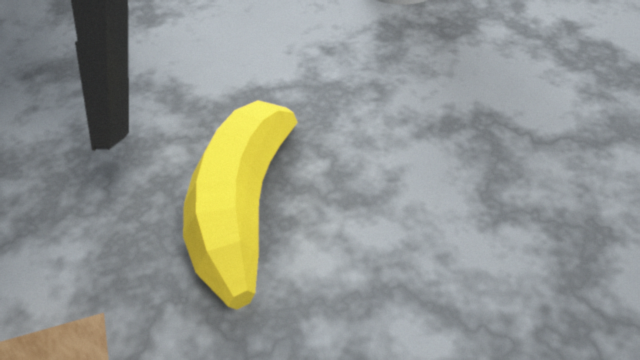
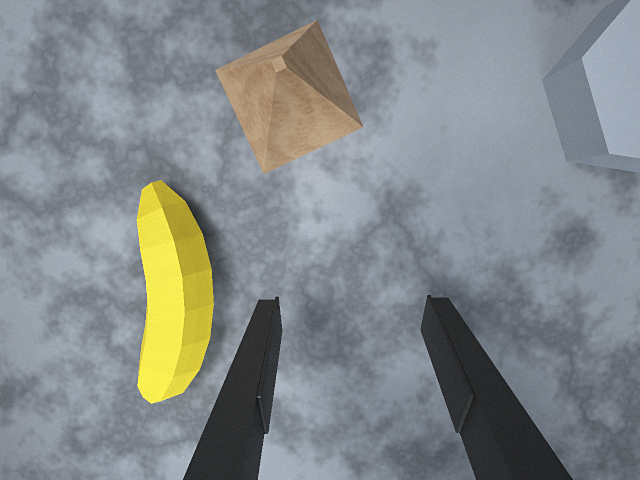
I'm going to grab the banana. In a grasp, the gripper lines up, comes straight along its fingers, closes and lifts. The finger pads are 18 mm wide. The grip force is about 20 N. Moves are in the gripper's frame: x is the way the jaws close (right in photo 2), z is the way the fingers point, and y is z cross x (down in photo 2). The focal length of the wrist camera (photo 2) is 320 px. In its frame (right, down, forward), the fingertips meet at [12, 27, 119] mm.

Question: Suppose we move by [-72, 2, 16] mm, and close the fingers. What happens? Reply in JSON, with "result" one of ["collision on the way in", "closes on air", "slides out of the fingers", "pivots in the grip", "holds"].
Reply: {"result": "holds"}
